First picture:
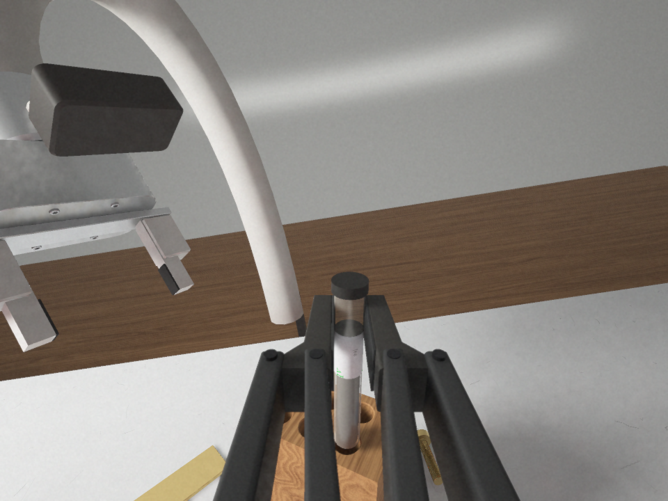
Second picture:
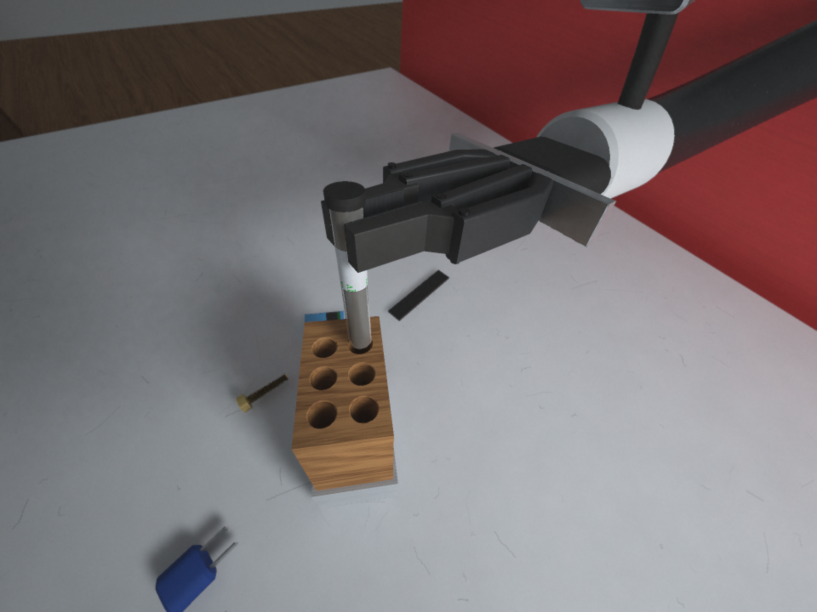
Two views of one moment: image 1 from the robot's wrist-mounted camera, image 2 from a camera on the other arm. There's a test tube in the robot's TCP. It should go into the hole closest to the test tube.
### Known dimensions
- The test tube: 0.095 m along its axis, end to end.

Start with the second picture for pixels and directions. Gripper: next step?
It's lined up and straight, so push it straight in.
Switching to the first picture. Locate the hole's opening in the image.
[346, 441]
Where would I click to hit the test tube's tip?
[346, 438]
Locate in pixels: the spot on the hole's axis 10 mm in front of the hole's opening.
[347, 428]
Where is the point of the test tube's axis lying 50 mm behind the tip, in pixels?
[348, 363]
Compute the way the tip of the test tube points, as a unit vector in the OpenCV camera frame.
[0.00, 0.93, 0.38]
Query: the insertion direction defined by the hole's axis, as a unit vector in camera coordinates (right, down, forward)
[0.00, 0.93, 0.38]
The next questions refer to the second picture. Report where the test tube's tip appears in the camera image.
[360, 340]
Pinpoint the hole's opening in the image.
[360, 343]
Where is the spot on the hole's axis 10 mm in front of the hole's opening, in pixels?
[358, 333]
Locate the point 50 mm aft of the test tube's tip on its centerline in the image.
[353, 277]
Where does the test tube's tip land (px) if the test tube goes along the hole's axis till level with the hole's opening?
[360, 343]
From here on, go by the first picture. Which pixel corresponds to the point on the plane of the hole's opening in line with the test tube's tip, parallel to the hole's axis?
[346, 442]
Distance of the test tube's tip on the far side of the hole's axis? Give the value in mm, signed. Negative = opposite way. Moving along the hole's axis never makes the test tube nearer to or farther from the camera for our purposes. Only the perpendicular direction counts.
-0.4
